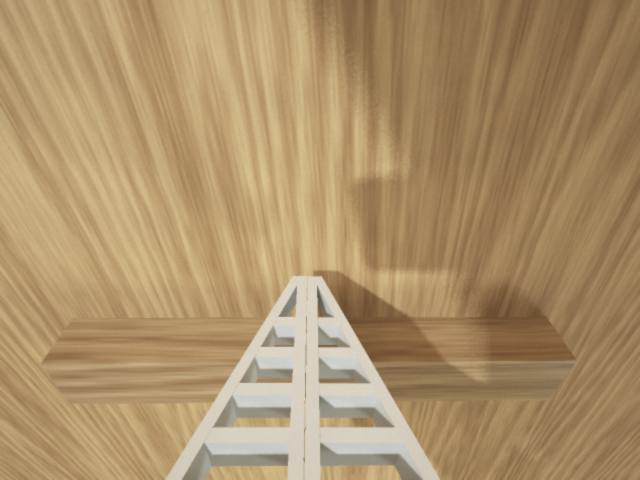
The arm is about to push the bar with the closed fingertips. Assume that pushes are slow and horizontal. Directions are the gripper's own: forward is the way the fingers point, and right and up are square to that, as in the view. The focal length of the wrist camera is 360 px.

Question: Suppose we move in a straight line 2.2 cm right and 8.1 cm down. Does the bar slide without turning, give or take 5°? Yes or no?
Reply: No

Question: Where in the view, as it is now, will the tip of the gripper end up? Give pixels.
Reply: [354, 419]

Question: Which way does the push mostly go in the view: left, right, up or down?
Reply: down

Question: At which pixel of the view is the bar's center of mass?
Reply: [313, 359]
